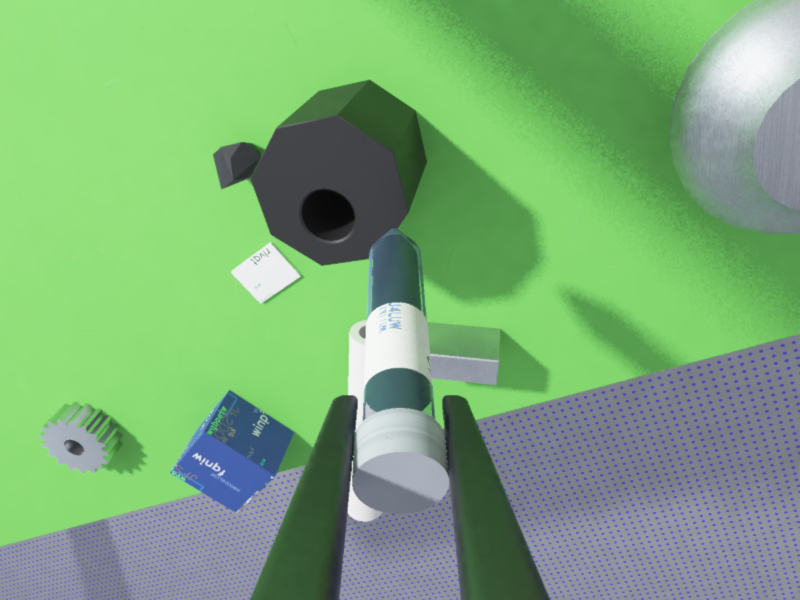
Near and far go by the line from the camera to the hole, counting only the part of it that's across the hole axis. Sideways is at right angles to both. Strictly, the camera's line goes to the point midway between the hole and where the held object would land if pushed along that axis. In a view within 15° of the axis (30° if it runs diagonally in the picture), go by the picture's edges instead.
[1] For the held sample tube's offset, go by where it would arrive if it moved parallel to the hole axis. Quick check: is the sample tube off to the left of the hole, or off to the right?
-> It's off to the right.

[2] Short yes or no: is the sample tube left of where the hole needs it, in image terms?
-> No

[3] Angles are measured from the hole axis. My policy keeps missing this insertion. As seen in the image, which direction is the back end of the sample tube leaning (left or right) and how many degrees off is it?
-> Right, 11 degrees

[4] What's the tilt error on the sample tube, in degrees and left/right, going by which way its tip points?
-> 11° left

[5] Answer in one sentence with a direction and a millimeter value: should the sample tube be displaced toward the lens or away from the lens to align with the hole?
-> It should be displaced 14.0 mm away from the lens.

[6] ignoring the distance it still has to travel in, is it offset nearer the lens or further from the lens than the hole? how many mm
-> nearer the lens, 14.0 mm

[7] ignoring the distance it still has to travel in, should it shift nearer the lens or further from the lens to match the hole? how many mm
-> further from the lens, 14.0 mm
